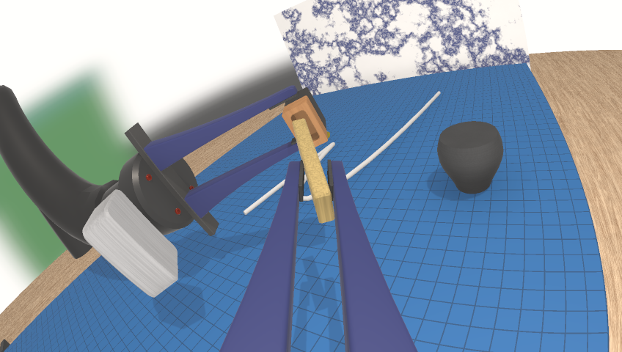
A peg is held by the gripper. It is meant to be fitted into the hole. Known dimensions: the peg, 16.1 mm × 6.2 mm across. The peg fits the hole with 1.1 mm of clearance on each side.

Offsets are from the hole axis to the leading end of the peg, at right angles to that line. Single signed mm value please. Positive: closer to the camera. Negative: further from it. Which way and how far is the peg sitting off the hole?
3
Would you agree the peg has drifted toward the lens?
Yes
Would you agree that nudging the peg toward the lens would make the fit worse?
Yes
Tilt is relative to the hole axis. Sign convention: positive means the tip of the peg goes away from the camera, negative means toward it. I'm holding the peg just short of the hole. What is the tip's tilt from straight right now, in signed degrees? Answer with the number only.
-11
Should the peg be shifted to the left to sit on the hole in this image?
No
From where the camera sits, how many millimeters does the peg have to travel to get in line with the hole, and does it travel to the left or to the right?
2 mm, to the right
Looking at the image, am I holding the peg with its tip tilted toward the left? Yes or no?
Yes
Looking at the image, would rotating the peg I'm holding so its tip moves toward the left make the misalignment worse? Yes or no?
Yes
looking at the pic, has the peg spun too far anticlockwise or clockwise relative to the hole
clockwise
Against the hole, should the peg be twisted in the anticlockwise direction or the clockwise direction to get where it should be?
anticlockwise
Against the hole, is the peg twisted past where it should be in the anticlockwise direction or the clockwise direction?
clockwise
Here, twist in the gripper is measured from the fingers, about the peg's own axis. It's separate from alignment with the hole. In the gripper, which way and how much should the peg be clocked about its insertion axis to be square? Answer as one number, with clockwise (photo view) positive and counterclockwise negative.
7°
